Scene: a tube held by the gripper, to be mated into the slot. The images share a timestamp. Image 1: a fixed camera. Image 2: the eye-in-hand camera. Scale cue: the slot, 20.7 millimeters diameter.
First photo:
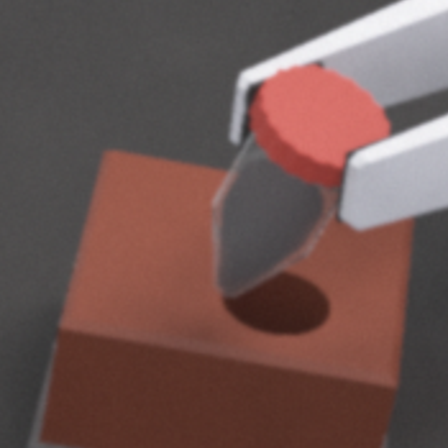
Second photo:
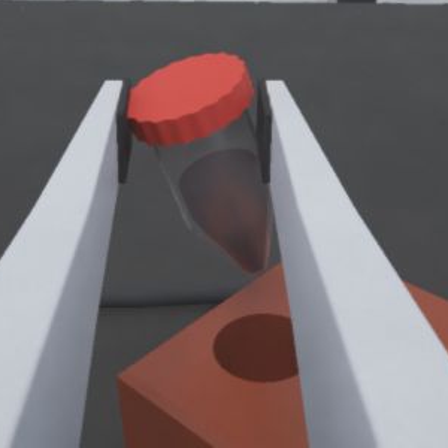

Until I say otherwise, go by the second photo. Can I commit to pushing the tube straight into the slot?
Not yet. Tilt the tube's back end 15° right and 5° away from the camera, pivoting on its tip. Shift the tube 1.0 mm right and 14.2 mm toward the camera. Then push it straight in.
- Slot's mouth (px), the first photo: [276, 302]
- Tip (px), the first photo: [226, 287]
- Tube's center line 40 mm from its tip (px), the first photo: [312, 139]
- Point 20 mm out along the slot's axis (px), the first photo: [295, 214]
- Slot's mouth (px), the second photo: [263, 346]
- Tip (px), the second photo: [256, 269]
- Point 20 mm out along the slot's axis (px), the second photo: [260, 262]
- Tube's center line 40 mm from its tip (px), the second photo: [194, 113]
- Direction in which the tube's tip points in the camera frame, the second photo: [0.33, 0.84, 0.42]
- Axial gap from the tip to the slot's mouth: 8.7 mm
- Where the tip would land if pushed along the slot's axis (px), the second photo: [257, 302]
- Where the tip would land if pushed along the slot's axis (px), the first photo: [218, 325]
